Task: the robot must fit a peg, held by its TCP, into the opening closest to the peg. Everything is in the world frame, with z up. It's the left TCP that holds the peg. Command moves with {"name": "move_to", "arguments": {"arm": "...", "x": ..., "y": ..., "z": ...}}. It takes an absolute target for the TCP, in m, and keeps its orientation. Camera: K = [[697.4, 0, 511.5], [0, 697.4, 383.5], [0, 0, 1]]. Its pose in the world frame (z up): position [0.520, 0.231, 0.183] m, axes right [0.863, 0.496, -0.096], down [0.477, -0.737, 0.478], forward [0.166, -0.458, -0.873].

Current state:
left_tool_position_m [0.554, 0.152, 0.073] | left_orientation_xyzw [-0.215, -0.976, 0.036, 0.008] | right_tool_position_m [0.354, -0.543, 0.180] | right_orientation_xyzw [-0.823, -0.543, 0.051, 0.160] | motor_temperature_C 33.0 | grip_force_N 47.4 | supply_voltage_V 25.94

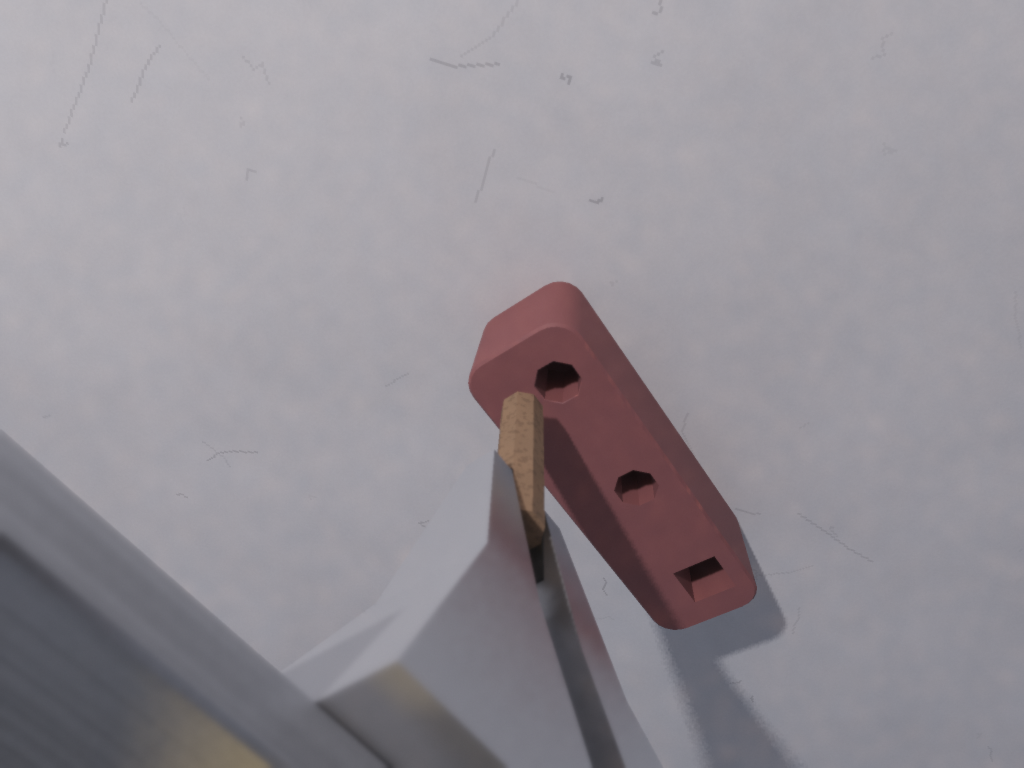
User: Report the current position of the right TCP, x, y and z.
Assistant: [0.354, -0.543, 0.180]

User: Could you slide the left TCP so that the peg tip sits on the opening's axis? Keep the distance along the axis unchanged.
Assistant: {"name": "move_to", "arguments": {"arm": "left", "x": 0.560, "y": 0.159, "z": 0.073}}
